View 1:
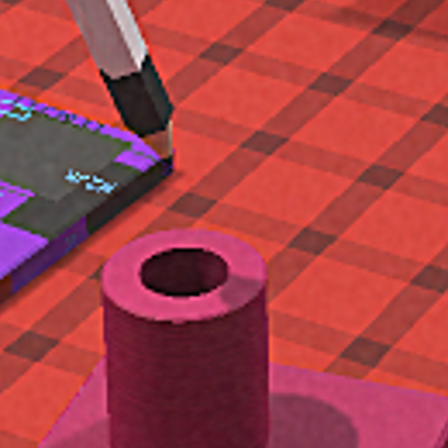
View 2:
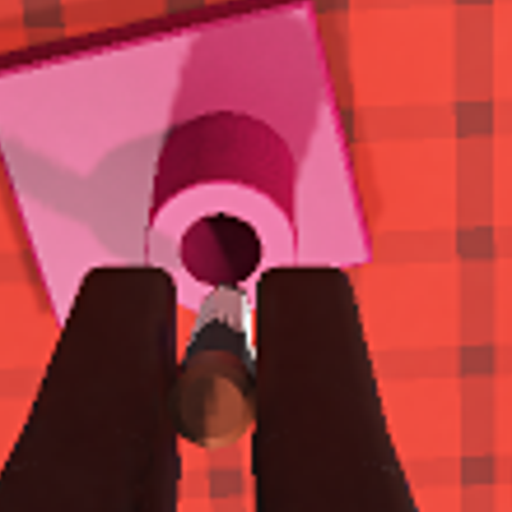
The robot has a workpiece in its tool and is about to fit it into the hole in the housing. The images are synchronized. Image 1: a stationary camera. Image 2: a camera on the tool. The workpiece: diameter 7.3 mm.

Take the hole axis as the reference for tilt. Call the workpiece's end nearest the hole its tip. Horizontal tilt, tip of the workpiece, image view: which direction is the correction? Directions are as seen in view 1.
Left

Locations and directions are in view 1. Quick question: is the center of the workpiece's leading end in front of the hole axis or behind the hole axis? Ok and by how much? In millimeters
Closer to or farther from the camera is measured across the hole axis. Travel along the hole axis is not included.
behind, 0.7 mm

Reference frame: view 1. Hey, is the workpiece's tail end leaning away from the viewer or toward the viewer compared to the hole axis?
toward
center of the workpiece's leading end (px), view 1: [170, 163]
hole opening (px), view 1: [184, 272]
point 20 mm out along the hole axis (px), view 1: [180, 155]
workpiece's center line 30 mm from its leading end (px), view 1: [109, 29]
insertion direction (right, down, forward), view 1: [-0.04, 0.88, 0.47]
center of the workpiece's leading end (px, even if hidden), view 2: [228, 301]
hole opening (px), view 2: [221, 250]
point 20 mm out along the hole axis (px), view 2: [217, 307]
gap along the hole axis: 18.3 mm
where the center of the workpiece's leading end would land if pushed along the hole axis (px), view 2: [231, 249]
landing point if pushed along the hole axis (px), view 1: [174, 269]
